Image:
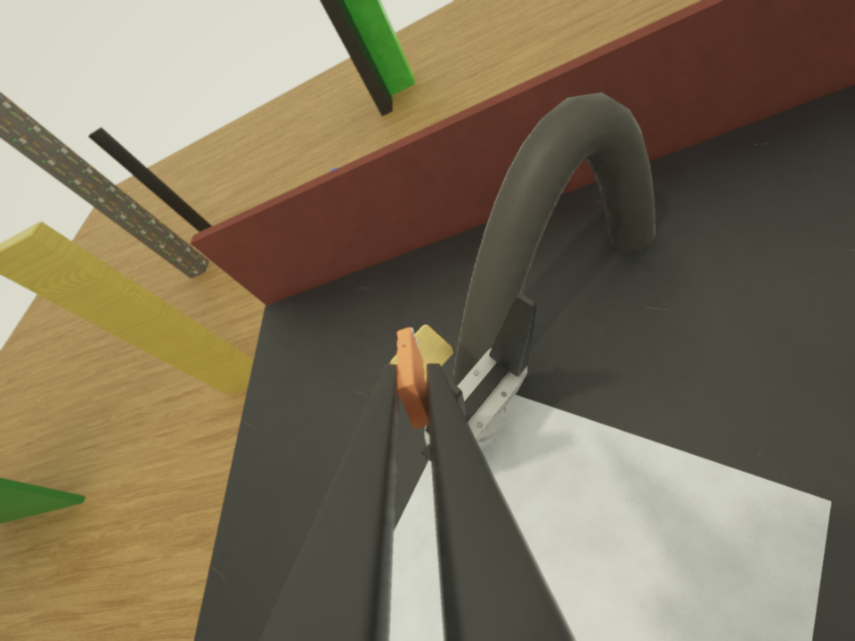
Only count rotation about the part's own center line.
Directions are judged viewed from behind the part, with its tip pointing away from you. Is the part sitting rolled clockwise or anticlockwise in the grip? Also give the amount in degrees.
18.9° anticlockwise
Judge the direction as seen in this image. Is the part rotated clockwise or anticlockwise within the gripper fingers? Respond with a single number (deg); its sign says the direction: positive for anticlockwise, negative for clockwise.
+18.9
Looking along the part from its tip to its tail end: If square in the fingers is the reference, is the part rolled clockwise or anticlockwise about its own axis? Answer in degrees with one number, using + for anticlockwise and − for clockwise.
-18.9
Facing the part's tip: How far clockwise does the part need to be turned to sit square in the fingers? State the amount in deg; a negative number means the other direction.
-18.9
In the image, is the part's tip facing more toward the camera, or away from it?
away
